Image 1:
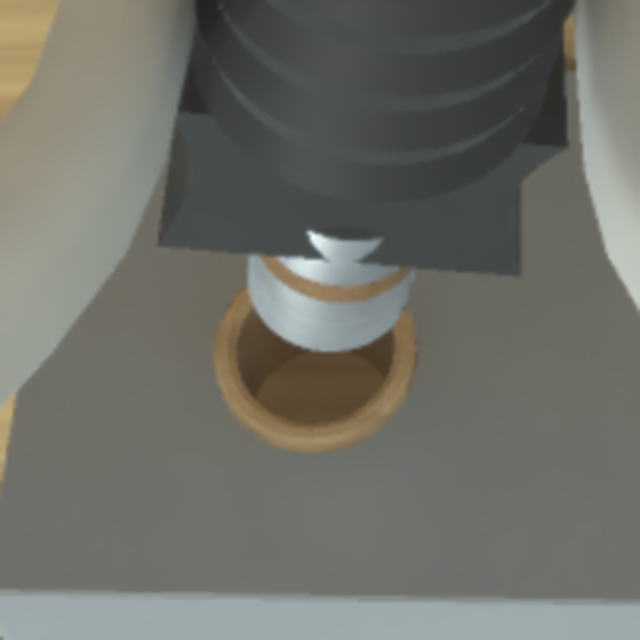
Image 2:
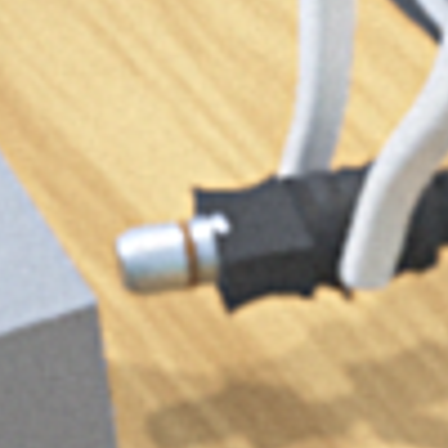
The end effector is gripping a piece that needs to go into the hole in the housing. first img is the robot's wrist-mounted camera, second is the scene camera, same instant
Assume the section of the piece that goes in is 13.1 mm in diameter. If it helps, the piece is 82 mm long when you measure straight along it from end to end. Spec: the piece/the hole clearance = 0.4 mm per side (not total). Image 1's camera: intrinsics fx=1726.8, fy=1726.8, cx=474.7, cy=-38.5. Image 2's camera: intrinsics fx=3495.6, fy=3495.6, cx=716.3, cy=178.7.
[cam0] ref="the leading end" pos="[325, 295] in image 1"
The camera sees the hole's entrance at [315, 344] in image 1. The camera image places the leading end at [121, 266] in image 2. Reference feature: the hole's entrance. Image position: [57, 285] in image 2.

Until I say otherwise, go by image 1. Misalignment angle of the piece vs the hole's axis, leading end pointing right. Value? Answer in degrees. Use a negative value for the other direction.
-8

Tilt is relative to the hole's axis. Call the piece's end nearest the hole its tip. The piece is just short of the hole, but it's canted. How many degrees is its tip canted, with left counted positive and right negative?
+8°

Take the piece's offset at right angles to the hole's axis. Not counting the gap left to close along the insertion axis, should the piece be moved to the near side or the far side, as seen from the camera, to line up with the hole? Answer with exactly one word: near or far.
far

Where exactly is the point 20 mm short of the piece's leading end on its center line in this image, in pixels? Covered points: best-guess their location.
[350, 162]

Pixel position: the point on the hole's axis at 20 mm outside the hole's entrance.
[301, 239]

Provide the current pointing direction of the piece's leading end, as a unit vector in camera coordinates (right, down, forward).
[-0.16, 0.63, 0.76]

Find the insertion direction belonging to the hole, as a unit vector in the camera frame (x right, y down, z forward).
[-0.02, 0.59, 0.81]

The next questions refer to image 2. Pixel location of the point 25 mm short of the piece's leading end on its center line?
[250, 243]

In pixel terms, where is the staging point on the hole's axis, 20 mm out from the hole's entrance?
[157, 254]

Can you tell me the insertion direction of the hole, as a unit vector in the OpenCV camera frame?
[-0.88, 0.29, -0.39]

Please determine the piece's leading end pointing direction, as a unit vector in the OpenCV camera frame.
[-0.93, 0.17, -0.33]

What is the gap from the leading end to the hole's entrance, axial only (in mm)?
12.2

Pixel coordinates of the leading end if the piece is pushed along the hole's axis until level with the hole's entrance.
[60, 285]

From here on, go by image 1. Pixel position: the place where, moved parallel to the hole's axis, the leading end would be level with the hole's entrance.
[332, 356]

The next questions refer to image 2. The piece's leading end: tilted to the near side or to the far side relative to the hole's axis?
far side

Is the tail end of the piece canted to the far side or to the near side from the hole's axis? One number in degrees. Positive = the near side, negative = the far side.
+4

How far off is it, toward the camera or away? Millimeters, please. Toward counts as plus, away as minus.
+1.9 mm

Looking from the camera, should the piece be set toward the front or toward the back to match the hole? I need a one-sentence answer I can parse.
It should be set toward the back.
